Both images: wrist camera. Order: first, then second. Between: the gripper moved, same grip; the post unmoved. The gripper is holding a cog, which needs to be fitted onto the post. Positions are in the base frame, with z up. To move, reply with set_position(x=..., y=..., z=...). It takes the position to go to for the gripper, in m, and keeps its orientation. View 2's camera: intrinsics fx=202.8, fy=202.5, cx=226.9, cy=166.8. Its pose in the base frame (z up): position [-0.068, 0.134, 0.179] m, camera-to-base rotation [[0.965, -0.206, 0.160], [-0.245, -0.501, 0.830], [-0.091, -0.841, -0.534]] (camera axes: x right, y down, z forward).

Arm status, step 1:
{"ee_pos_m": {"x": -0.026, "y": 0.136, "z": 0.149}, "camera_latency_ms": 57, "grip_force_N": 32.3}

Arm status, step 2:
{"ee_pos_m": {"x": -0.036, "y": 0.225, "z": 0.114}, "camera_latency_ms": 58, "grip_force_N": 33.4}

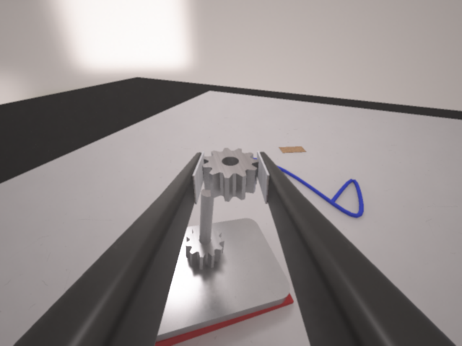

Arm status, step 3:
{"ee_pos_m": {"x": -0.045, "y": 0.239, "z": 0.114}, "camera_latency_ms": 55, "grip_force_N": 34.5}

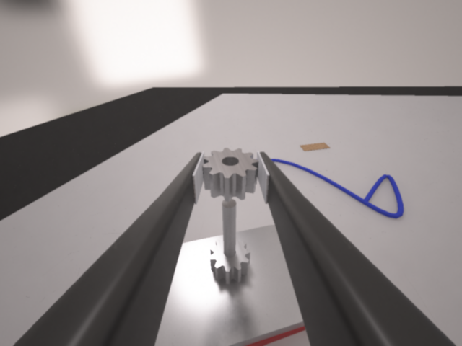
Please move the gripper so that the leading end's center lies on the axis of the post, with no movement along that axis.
set_position(x=-0.046, y=0.239, z=0.114)
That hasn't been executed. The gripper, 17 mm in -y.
set_position(x=-0.045, y=0.222, z=0.114)
